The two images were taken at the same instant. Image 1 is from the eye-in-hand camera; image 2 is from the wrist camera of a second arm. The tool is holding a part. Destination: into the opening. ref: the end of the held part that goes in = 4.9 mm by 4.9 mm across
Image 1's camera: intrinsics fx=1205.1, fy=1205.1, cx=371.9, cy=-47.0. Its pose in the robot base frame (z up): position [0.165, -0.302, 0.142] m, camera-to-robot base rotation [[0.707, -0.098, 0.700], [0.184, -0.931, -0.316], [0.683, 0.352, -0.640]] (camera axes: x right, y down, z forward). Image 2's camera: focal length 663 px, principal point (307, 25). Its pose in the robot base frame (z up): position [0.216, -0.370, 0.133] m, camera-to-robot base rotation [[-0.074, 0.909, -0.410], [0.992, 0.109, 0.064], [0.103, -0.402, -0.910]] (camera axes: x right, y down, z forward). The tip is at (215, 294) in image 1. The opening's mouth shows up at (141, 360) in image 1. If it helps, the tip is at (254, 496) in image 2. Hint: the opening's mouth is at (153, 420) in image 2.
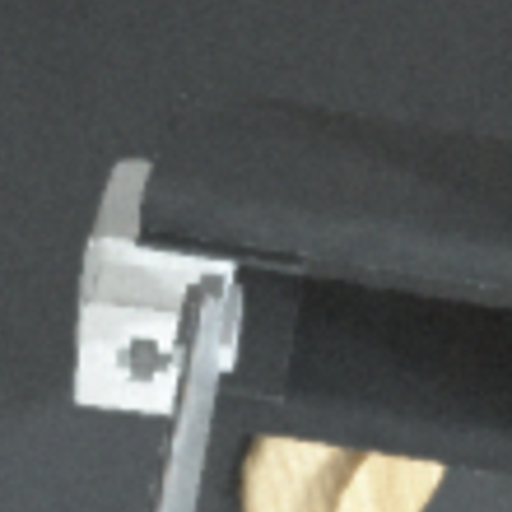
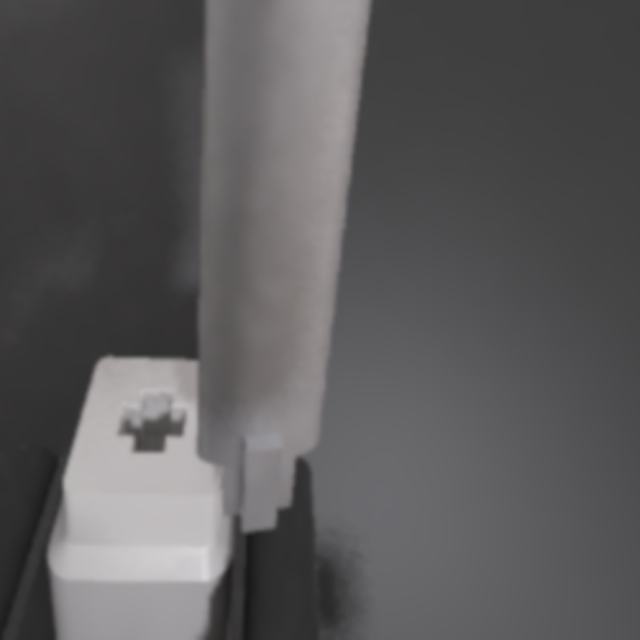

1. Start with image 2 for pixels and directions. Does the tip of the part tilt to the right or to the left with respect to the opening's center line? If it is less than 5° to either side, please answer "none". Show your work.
Tip at (254, 496)
30 mm back along its center line: (279, 148)
If it were straight, that would be at (289, 158)
The difference has a component of 9.3 px to the left
At about 17.74 px/mm, that's 9.3 / 17.74 = 0.5 mm
Its tail end leans asin(0.5 / 30) = 1° that way, so its tip points to the right
Answer: none
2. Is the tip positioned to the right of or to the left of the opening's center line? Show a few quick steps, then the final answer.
Tip at (254, 496), opening at (153, 420)
Gap along the axis ≈ 0.2 mm
Pushed straight in, it lands at (254, 498)
Its miss has a component of 105.2 px to the right
Scale that way ≈ 13.07 px/mm
Offset = 105.2 / 13.07 = 8.0 mm
Answer: Right
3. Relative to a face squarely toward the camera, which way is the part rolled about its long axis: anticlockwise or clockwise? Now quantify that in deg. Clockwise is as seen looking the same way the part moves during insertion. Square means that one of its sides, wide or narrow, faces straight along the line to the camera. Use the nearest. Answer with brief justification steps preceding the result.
Across its tip, its midline runs from (221, 500) to (287, 491)
Square to the camera, that would run from (221, 494) to (288, 497)
So it's rolled about 11° anticlockwise
Answer: Anticlockwise, 11°
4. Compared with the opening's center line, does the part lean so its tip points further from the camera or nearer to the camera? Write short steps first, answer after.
Tip at (254, 496)
30 mm back along its center line: (279, 148)
If it were straight, that would be at (289, 158)
The difference has a component of 9.9 px further from the camera
At about 10.49 px/mm, that's 9.9 / 10.49 = 0.9 mm
Its tail end leans asin(0.9 / 30) = 2° that way, so its tip points nearer to the camera
Answer: Nearer
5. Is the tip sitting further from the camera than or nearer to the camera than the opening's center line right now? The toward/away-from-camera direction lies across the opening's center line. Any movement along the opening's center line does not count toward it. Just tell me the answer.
Nearer
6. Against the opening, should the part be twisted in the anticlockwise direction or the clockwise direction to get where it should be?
clockwise
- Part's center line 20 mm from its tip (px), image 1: (180, 464)
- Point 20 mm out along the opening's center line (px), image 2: (154, 225)
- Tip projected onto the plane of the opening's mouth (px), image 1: (215, 292)
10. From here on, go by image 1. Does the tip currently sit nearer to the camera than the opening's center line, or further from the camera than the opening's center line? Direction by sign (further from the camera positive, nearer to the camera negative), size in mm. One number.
-8.7
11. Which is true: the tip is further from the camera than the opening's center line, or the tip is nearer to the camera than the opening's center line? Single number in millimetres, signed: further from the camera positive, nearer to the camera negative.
-8.7
